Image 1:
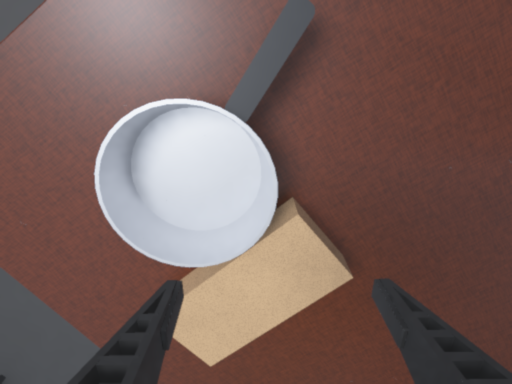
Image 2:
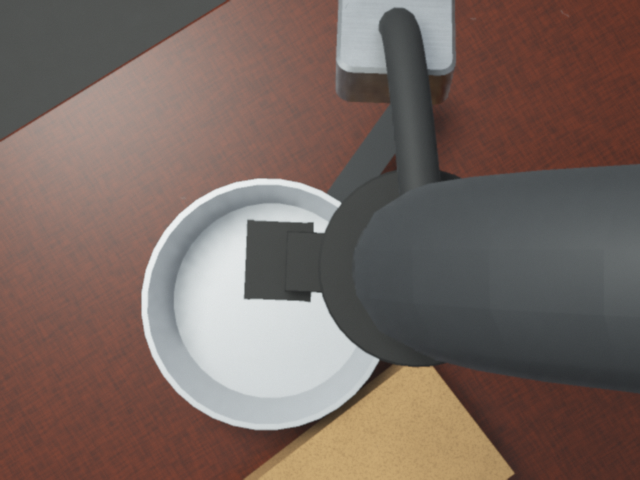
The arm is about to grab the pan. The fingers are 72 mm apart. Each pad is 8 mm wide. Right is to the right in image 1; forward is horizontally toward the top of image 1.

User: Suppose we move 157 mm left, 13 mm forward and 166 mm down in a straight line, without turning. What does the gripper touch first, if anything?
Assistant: Nothing
